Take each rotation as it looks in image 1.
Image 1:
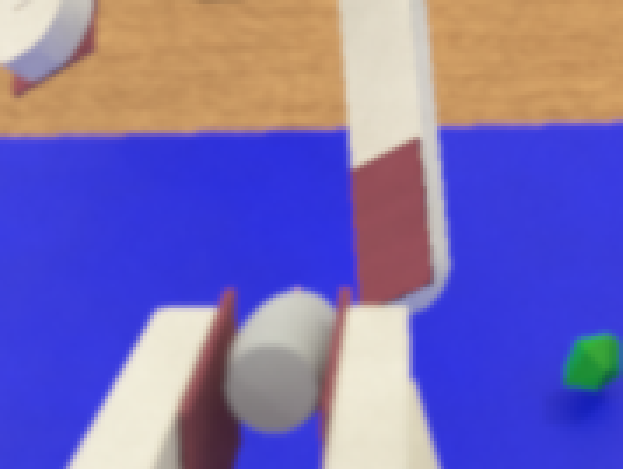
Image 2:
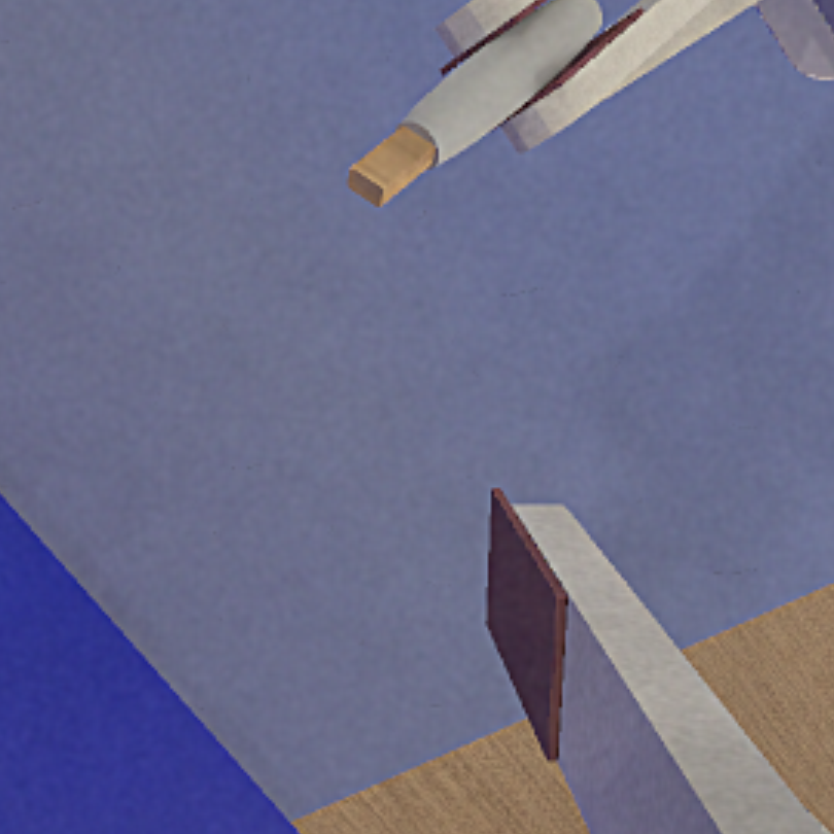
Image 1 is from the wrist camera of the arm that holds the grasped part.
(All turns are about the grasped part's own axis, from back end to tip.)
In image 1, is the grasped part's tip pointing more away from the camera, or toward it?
away

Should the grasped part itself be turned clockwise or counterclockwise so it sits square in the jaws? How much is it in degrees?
31 degrees counterclockwise
